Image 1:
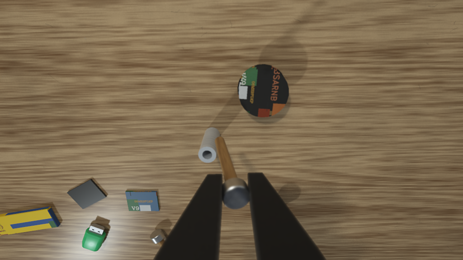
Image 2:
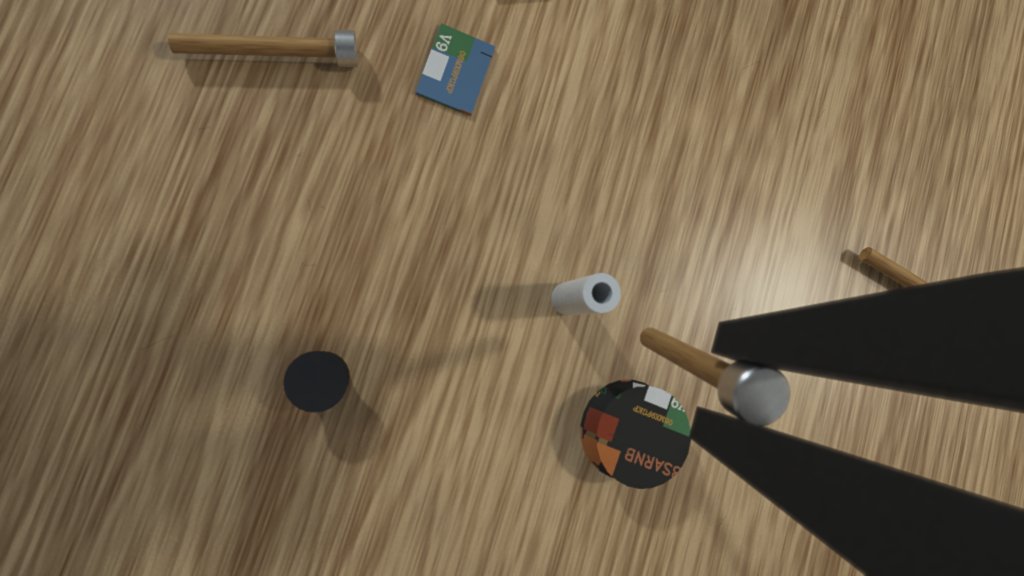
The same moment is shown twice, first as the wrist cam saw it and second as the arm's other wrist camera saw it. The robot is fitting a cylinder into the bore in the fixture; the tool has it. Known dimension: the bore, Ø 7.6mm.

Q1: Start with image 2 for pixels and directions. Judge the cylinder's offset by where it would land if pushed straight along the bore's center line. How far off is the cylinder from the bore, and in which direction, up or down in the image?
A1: 16.0 mm down
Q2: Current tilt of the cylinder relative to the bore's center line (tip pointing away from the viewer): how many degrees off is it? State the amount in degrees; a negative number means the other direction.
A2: +4
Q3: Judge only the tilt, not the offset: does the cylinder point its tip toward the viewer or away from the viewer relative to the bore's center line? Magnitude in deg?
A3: away, 4°
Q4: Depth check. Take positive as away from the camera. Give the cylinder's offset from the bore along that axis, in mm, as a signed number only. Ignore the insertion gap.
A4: +11.6
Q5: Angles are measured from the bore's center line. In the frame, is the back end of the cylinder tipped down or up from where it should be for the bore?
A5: down
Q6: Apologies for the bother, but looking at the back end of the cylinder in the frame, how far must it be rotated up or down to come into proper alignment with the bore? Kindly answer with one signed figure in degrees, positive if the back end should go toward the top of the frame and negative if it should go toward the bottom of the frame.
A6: +10°
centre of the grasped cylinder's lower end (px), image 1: (219, 141)
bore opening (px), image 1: (207, 154)
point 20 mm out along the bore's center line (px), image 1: (204, 168)
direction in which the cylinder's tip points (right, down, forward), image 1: [-0.18, -0.37, 0.91]
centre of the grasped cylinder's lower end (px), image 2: (649, 337)
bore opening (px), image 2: (602, 292)
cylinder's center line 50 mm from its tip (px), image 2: (727, 378)
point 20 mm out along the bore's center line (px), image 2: (624, 289)
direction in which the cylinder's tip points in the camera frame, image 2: [-0.14, -0.11, 0.98]
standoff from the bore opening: 10.9 mm
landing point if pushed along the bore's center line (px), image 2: (636, 336)
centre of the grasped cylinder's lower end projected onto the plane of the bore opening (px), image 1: (220, 135)
